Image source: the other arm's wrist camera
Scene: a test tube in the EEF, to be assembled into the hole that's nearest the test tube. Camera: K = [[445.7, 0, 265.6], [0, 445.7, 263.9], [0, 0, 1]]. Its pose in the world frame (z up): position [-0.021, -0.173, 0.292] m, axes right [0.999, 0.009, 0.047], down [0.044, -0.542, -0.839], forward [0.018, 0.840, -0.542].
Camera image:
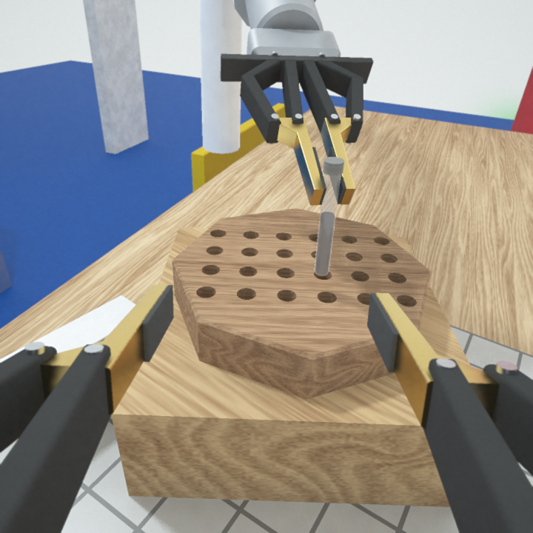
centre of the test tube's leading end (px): (321, 272)
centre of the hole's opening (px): (326, 297)
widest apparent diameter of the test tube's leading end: 13 px
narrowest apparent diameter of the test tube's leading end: 7 px
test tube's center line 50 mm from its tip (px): (329, 202)
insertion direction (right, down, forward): [-0.05, 0.84, 0.54]
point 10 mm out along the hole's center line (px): (328, 284)

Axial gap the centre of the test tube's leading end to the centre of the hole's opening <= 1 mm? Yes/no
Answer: no
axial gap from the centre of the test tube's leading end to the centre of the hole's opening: 0.0157 m
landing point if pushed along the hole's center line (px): (318, 291)
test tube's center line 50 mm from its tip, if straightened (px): (331, 201)

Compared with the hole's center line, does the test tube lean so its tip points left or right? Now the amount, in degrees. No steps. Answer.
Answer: right, 1.1°

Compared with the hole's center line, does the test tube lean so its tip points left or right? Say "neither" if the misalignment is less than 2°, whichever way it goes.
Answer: neither

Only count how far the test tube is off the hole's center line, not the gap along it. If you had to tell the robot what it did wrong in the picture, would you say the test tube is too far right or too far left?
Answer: I'd say it's too far left.

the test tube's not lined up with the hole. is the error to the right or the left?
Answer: to the left

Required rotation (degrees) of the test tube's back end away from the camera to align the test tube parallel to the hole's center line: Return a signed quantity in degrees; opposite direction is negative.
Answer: 0.6

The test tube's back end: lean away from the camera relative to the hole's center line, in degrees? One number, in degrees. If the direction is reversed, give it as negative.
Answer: -0.6

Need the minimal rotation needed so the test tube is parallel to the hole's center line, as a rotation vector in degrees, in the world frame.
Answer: [0, 1, 0]

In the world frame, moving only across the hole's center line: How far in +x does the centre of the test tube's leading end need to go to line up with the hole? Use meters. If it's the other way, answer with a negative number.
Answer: 0.0049

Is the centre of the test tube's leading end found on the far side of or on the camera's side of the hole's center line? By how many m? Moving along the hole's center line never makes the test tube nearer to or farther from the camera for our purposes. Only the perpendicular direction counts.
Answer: far side, 0.0048 m

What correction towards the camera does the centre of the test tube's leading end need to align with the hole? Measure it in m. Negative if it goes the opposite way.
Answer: 0.0048

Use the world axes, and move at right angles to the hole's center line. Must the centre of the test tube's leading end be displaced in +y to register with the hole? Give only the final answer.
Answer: no

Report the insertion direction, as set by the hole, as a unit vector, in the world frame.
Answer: [0.00, 0.00, -1.00]
